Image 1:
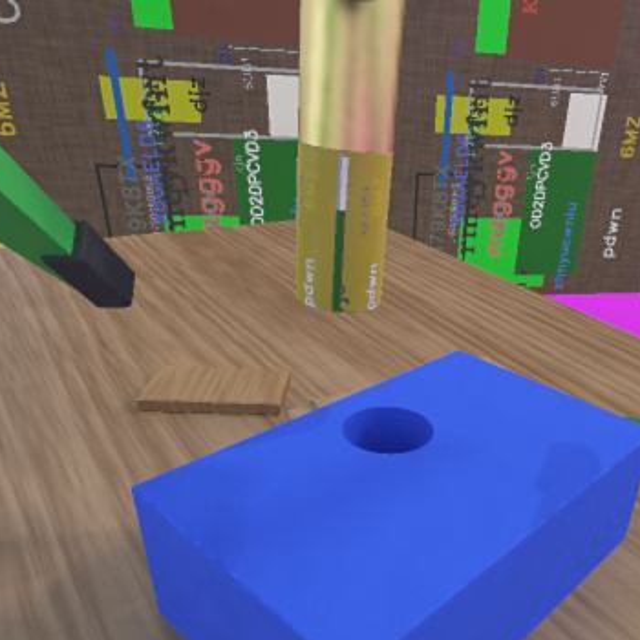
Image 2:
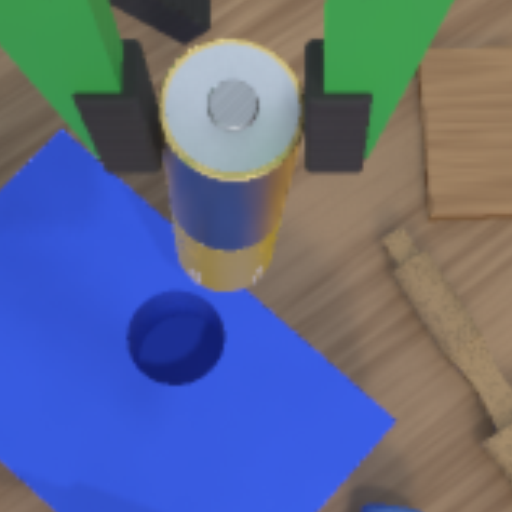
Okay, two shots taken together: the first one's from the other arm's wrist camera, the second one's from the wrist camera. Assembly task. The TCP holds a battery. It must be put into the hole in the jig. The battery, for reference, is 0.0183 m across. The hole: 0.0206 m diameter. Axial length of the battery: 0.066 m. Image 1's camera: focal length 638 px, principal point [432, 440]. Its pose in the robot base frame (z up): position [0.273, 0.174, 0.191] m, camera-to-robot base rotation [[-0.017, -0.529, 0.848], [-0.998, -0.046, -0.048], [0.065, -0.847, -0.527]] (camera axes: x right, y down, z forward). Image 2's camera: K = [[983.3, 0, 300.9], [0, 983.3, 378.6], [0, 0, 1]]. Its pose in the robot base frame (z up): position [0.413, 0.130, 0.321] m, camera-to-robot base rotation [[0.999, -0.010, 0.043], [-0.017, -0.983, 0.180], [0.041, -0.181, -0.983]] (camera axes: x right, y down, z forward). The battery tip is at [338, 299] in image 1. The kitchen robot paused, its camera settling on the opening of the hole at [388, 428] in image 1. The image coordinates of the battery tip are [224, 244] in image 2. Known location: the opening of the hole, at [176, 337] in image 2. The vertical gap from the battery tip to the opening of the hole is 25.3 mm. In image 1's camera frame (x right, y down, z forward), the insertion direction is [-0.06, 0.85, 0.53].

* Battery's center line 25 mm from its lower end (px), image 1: [344, 177]
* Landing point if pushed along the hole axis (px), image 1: [339, 402]
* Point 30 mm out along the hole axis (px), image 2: [162, 300]
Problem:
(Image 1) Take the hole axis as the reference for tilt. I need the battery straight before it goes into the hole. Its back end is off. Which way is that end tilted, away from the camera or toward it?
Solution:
Away from the camera.
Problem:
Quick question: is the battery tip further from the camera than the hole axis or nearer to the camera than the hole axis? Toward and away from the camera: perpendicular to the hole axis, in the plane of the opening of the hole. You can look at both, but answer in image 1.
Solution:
Further
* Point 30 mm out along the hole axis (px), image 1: [392, 299]
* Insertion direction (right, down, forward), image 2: [-0.04, 0.18, 0.98]
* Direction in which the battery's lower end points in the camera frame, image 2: [-0.09, 0.12, 0.99]
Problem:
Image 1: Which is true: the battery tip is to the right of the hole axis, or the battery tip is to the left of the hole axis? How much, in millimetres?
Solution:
11.2 mm left
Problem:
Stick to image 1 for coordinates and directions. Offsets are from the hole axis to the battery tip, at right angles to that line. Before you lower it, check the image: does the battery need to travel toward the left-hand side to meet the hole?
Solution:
No
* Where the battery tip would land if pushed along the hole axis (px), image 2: [229, 282]
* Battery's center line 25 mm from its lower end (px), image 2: [227, 205]
